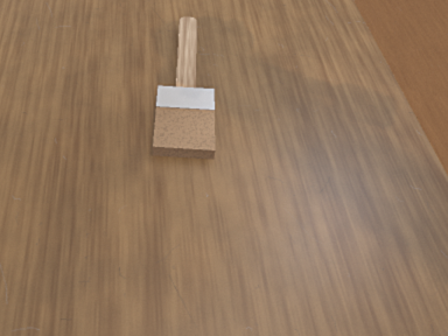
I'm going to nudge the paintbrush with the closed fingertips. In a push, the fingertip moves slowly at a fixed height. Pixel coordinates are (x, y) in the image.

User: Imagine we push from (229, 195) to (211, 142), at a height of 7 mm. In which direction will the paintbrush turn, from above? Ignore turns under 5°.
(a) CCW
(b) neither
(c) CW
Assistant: b
